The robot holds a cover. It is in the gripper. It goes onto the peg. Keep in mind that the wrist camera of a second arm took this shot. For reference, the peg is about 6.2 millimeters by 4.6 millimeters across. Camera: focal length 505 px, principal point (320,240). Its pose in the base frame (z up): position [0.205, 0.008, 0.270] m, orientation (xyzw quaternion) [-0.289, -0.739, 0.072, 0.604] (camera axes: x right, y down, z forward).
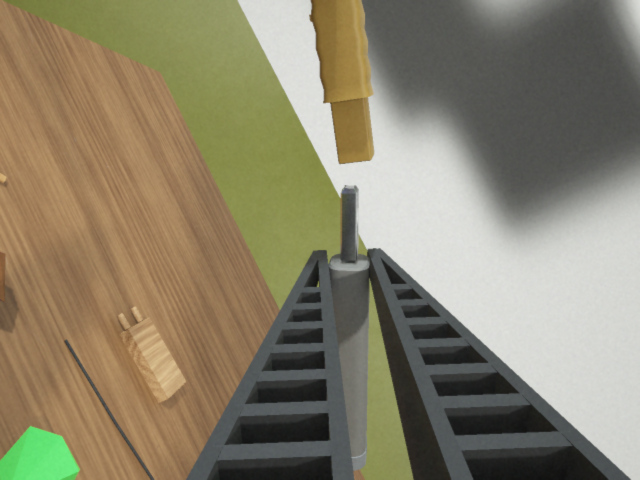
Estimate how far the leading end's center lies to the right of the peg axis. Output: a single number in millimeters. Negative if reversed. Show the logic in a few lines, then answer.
Leading end at (357,159), peg at (349,186)
Gap along the axis ≈ 7.6 mm
Pushed straight on, it lands at (356,186)
Its miss has a component of 7.0 px to the right
Scale that way ≈ 3.65 px/mm
Offset = 7.0 / 3.65 = 1.9 mm
So: 1.9
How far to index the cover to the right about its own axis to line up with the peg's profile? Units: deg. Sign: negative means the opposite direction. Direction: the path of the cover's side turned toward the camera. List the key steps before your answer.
Across its leading end, its midline runs from (341,161) to (373,157)
Matched to the peg, that would run from (340,161) to (373,157)
So it's rolled about 2° to the left
So: 2
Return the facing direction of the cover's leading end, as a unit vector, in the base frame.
[0.03, 0.92, -0.38]
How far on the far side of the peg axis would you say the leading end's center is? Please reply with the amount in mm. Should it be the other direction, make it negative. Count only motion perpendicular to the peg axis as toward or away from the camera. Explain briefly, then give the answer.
Leading end at (357,159), peg at (349,186)
Gap along the axis ≈ 7.6 mm
Pushed straight on, it lands at (356,186)
Its miss has a component of 0.2 px nearer to the camera
Scale that way ≈ 0.77 px/mm
Offset = 0.2 / 0.77 = 0.3 mm
So: -0.3
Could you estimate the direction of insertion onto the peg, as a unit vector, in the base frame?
[0.03, 0.86, -0.50]
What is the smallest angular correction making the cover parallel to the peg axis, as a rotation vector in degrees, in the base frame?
[-8, 0, 0]
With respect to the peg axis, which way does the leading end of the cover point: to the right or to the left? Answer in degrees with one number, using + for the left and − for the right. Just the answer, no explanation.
-8
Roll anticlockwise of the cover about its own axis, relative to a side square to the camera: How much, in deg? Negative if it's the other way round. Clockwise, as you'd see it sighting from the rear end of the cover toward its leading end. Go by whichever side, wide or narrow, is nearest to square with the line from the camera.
-7
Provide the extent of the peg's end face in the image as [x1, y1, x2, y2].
[342, 184, 356, 188]
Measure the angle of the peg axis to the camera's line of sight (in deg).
78
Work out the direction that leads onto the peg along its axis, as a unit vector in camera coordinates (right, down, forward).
[0.01, 0.95, 0.31]
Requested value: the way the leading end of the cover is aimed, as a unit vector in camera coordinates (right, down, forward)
[0.15, 0.94, 0.29]
